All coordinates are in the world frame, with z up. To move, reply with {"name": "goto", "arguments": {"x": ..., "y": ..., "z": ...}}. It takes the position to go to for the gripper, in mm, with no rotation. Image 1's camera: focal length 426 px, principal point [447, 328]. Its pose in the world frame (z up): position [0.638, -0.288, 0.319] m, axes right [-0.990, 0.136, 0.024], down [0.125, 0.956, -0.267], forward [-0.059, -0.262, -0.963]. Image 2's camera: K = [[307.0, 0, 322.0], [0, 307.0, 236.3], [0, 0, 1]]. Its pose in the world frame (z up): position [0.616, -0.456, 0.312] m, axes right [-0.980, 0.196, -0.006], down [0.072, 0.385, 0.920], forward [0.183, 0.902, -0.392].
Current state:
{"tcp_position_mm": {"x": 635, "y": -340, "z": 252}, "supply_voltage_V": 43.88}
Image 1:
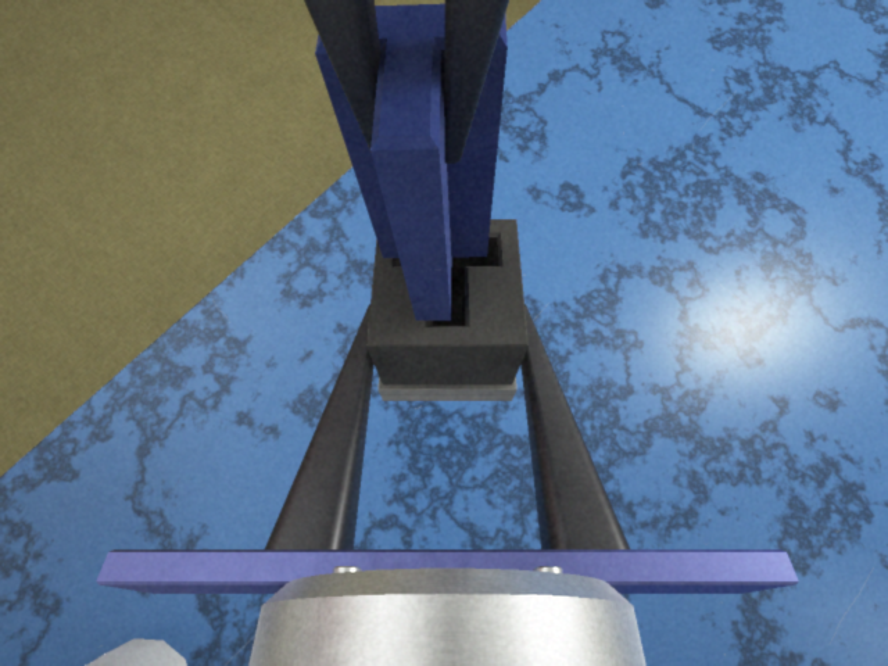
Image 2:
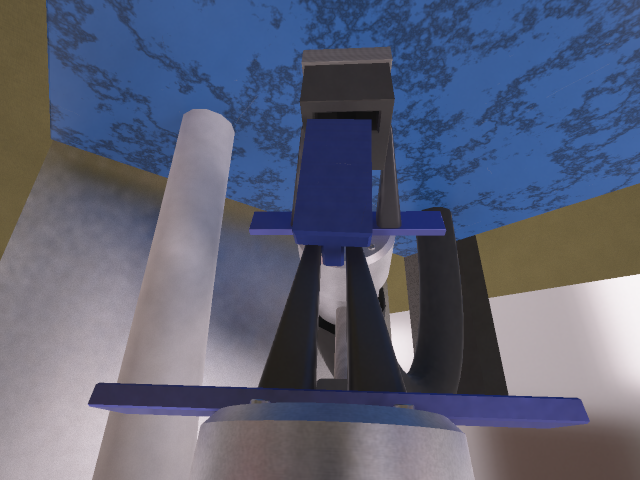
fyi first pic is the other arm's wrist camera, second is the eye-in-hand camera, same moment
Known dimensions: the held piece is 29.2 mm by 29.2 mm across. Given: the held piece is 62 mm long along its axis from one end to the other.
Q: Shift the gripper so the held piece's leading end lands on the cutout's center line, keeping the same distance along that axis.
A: {"name": "goto", "arguments": {"x": 632, "y": -339, "z": 252}}
